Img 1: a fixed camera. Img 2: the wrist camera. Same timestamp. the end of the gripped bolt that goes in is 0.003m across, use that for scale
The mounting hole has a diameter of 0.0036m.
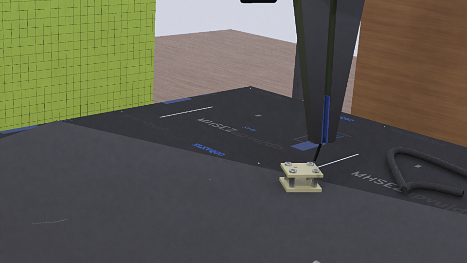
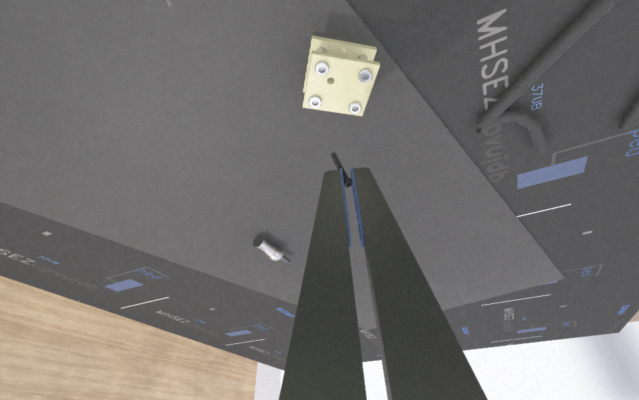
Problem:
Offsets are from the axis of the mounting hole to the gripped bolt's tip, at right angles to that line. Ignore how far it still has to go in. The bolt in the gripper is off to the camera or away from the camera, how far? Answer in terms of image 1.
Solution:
To the camera, 27 mm.

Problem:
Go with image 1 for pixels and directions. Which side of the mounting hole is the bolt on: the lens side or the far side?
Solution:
the lens side

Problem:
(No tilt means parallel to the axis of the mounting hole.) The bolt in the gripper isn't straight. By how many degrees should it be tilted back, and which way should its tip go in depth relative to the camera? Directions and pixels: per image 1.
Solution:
9°, tip away from the camera

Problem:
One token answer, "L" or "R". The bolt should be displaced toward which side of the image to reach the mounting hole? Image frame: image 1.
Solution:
L

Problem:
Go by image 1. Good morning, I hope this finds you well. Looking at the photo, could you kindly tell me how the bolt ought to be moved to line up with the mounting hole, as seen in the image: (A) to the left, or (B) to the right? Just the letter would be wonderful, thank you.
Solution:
A

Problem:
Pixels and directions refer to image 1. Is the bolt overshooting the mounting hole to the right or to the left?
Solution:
right

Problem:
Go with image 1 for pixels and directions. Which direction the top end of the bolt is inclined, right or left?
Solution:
It is inclined to the right.

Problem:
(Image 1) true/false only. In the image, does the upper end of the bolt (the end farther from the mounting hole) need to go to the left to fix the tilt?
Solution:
true
